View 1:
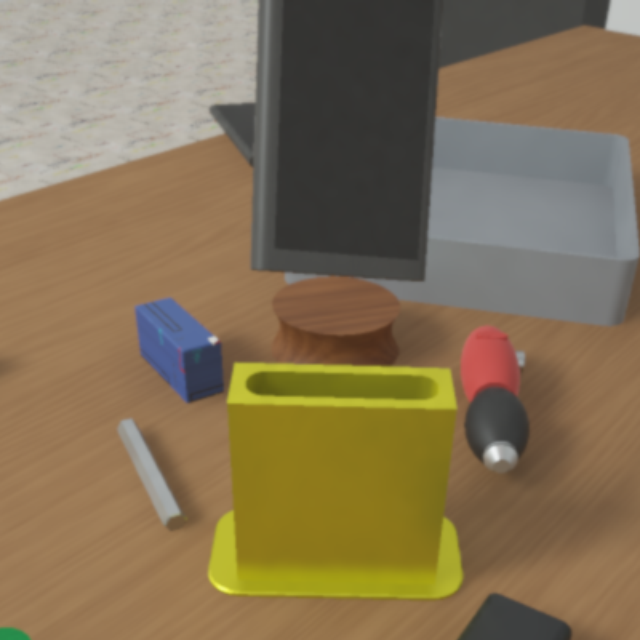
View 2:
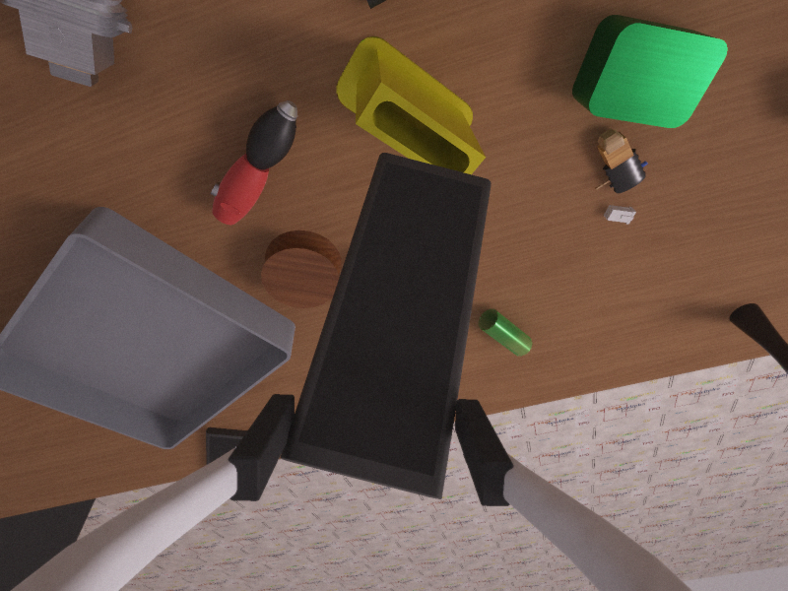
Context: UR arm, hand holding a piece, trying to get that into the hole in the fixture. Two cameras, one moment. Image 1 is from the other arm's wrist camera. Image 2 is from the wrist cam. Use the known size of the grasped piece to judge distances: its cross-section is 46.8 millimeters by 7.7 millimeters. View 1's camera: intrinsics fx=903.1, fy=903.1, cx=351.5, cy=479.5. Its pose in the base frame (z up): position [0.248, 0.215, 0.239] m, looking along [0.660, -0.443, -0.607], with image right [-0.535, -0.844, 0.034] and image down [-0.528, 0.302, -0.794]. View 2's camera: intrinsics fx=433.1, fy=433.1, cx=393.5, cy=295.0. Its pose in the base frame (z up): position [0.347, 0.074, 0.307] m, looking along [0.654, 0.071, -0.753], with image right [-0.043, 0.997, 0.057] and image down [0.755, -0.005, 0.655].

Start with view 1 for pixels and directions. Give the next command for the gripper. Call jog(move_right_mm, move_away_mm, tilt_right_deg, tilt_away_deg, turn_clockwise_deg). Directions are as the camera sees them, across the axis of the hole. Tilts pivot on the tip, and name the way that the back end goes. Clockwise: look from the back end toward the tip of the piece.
jog(1.3, 0.5, -1, -26, 26)
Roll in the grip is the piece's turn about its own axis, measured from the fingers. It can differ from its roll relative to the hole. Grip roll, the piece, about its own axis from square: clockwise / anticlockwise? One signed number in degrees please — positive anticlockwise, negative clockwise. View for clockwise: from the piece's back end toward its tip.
-5
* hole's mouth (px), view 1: [342, 385]
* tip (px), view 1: [341, 276]
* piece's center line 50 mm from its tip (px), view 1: [351, 59]
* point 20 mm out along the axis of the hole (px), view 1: [344, 318]
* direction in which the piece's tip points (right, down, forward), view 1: [-0.05, 0.98, 0.19]
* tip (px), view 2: [434, 172]
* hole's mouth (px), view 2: [422, 141]
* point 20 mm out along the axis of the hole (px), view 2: [428, 159]
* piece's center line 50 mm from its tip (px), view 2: [409, 275]
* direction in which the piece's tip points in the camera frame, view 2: [0.22, -0.86, 0.46]
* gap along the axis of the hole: 32 mm
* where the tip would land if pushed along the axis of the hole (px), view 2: [425, 141]
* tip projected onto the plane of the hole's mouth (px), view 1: [337, 386]
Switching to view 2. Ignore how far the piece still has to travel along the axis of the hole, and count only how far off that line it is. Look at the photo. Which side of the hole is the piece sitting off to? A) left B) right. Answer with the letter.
B
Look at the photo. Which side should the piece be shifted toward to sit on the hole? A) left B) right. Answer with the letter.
A
